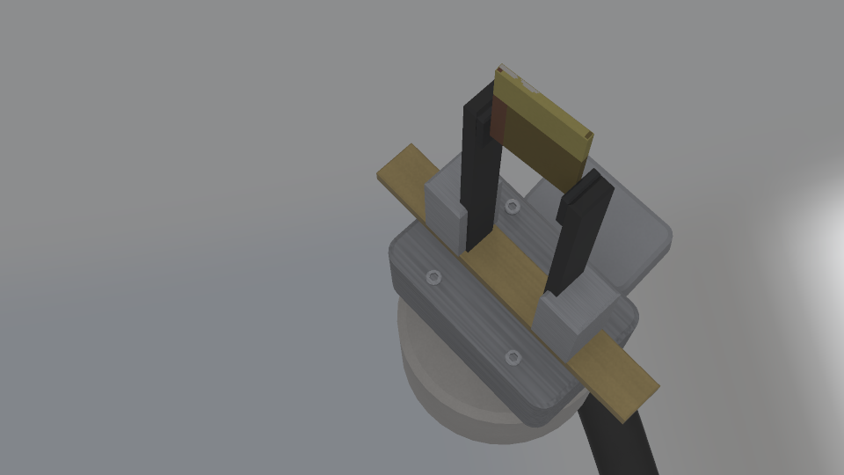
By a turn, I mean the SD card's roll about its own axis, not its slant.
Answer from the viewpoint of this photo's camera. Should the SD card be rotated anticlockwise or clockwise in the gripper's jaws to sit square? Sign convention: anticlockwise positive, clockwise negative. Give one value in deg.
-6
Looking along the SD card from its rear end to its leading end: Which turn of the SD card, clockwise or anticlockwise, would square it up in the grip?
anticlockwise
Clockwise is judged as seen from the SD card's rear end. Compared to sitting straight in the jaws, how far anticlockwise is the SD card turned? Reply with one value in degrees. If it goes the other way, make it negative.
-6
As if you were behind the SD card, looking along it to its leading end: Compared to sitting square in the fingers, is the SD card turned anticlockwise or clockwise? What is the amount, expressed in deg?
clockwise, 6 degrees
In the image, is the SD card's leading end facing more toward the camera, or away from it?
toward
